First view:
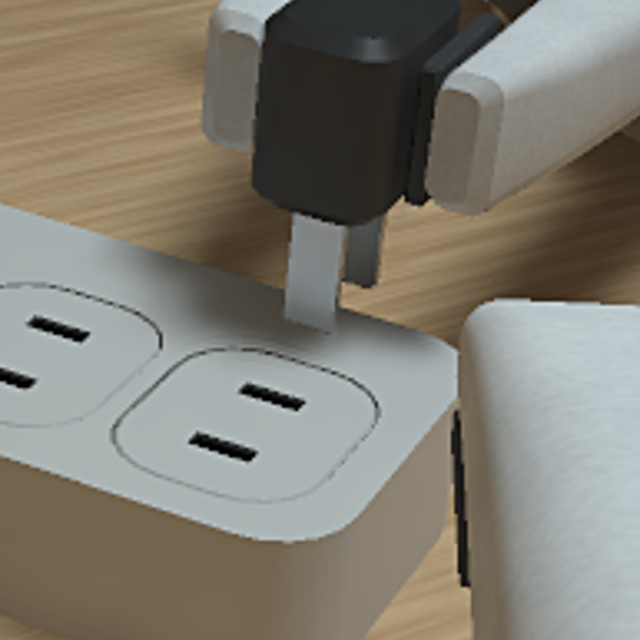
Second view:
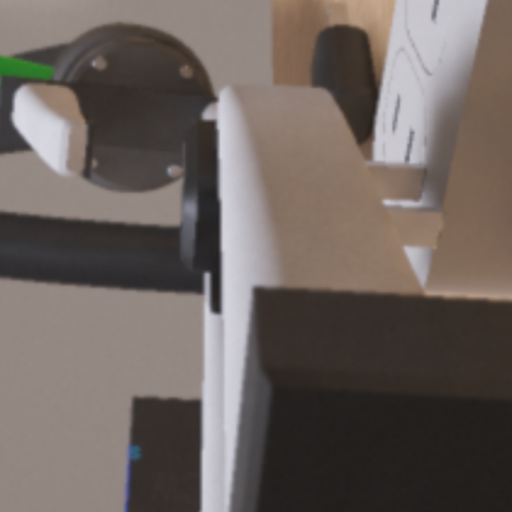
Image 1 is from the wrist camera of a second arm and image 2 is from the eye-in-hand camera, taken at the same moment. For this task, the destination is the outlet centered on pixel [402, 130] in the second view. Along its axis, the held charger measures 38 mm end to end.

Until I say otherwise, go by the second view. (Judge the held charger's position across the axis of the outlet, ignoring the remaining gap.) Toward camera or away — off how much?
25.8 mm toward the camera.
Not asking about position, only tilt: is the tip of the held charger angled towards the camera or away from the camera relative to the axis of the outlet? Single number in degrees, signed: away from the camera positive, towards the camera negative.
0
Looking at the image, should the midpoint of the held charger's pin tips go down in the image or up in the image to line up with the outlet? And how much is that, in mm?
12.1 mm up
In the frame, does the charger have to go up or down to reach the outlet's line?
It has to go up in the frame.
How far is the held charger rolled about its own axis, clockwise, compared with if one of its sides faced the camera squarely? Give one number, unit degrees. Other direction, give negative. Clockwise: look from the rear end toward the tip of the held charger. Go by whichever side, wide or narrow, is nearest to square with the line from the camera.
32
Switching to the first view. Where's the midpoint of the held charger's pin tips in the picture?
[331, 304]
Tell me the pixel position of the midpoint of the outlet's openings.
[247, 421]
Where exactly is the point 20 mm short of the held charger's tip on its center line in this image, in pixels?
[348, 150]
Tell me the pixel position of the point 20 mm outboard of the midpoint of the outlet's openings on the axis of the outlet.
[263, 261]
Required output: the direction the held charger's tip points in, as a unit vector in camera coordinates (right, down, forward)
[-0.09, 0.80, 0.59]
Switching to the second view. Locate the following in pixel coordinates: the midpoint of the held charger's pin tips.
[431, 204]
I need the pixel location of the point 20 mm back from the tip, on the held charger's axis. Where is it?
[301, 197]
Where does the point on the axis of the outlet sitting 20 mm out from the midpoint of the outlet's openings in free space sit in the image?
[291, 124]
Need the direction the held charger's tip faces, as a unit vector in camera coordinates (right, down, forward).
[1.00, 0.05, -0.02]
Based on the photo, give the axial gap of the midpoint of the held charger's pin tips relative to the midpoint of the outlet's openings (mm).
1.0
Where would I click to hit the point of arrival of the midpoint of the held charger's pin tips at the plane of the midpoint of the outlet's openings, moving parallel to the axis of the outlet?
[438, 205]
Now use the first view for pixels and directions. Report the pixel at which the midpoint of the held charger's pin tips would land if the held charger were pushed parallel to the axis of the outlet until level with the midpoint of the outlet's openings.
[330, 311]
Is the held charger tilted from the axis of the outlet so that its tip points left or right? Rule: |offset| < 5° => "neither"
neither
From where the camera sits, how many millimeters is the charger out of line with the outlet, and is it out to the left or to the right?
8.1 mm, to the right
